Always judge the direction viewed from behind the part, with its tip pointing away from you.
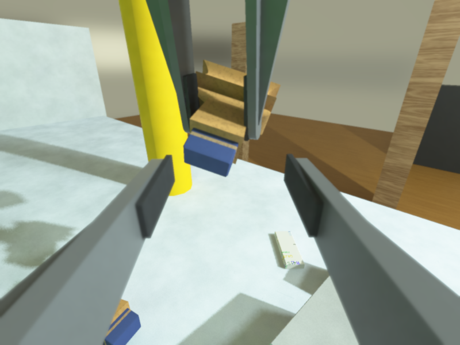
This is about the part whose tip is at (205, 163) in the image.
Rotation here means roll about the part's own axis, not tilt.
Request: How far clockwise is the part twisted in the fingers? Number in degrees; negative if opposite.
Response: -20
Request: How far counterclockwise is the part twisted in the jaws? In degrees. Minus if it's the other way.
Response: 20
